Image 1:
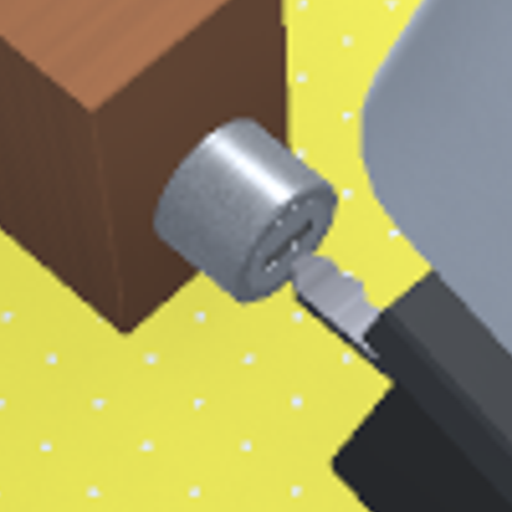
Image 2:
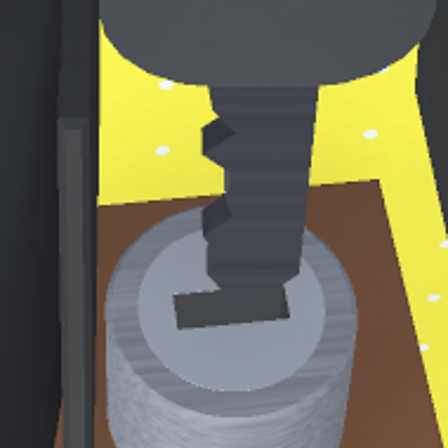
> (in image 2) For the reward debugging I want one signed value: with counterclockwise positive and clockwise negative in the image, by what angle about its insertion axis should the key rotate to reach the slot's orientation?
6°
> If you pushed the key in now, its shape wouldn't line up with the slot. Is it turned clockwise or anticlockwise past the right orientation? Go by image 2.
It's turned clockwise past it.
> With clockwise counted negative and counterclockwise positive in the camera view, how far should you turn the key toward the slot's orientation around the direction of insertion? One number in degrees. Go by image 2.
+6°
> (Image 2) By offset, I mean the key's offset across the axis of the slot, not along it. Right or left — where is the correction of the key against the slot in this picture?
Left
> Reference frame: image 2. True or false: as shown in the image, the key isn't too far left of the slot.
True
